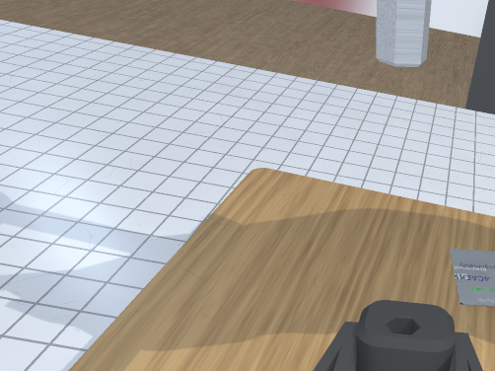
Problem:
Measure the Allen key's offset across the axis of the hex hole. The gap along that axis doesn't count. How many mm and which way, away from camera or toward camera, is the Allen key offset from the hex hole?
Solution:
5.9 mm toward the camera.
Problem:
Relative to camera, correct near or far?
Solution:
Far
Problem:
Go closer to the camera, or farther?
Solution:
Farther.
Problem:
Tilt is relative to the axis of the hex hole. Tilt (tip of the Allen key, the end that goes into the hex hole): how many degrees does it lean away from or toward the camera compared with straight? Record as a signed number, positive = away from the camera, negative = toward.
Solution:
10°
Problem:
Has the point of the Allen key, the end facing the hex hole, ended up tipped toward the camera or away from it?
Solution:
Away from it
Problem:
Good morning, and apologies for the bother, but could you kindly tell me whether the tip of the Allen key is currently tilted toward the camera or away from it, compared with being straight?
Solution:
Away
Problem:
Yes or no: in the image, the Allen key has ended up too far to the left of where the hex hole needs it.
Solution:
Yes
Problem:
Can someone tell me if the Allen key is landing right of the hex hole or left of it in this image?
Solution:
It's landing left of it.
